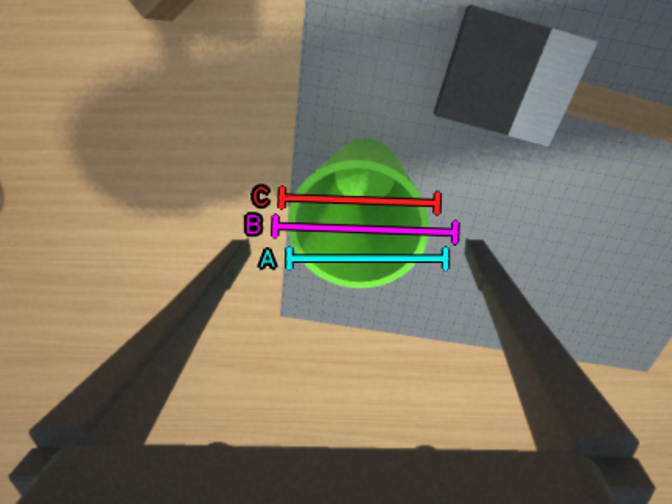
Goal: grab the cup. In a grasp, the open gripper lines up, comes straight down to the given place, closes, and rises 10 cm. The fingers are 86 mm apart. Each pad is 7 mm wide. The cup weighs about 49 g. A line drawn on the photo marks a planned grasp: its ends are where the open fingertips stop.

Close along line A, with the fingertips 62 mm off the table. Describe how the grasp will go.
It slips out as the fingers close.
